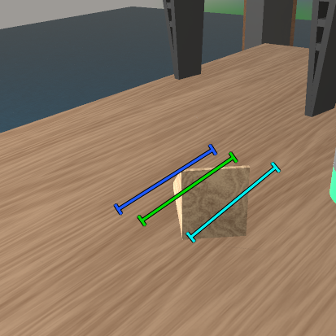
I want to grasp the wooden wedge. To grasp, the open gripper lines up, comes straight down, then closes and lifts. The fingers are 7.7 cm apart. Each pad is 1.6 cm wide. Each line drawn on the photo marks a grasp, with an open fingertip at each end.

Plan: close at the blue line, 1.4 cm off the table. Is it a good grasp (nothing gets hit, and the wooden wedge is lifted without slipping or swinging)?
No
